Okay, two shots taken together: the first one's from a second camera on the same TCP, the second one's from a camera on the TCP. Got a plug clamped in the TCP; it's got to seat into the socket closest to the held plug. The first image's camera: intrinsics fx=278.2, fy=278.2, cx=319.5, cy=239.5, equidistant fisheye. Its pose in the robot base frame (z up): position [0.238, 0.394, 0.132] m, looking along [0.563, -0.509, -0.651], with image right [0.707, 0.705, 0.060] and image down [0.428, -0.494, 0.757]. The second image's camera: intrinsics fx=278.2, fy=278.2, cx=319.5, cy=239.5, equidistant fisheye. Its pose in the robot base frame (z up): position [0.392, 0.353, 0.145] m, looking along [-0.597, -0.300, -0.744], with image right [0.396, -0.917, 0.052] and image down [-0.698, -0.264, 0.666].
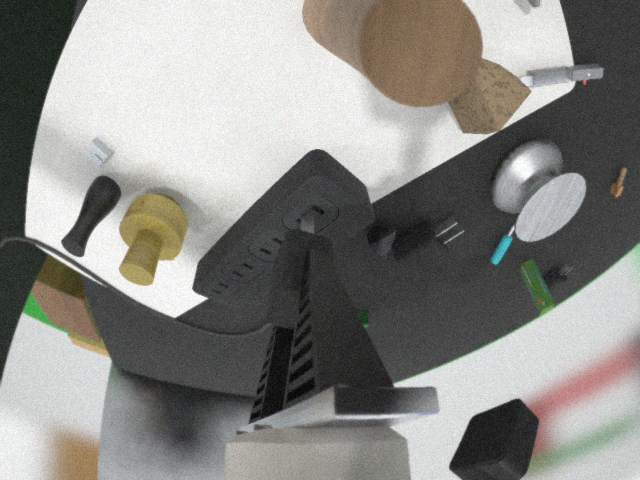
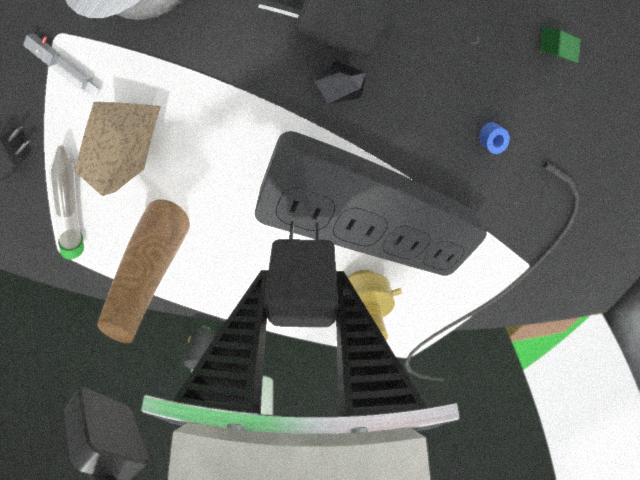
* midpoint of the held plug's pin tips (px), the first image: (302, 224)
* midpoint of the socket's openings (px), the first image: (310, 216)
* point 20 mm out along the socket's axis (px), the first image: (311, 245)
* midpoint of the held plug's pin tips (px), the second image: (304, 225)
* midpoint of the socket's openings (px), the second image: (305, 210)
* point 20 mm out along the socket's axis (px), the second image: (305, 235)
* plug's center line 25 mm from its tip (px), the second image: (302, 263)
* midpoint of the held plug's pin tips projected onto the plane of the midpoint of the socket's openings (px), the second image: (304, 217)
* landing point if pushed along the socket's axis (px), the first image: (302, 214)
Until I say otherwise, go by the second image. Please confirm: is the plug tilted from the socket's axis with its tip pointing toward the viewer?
yes
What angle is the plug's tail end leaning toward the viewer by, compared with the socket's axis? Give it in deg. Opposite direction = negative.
-4
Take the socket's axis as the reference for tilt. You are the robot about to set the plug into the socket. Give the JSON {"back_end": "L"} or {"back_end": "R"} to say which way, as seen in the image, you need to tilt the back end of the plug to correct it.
{"back_end": "R"}
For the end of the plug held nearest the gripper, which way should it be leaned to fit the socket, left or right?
right
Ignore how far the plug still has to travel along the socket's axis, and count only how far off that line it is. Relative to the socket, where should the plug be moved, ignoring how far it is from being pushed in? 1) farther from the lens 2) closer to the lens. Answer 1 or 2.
2
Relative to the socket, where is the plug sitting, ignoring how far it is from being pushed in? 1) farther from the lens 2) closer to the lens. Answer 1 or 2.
1
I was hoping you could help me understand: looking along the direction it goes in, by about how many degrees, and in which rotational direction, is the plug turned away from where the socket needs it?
21° counterclockwise
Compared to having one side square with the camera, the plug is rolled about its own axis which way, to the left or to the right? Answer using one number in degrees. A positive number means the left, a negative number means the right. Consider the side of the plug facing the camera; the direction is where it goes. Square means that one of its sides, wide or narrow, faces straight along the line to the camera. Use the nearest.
2
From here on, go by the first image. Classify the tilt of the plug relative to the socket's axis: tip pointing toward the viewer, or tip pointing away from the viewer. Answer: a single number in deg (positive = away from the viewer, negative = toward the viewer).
4
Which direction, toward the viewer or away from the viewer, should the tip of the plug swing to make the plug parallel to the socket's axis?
toward
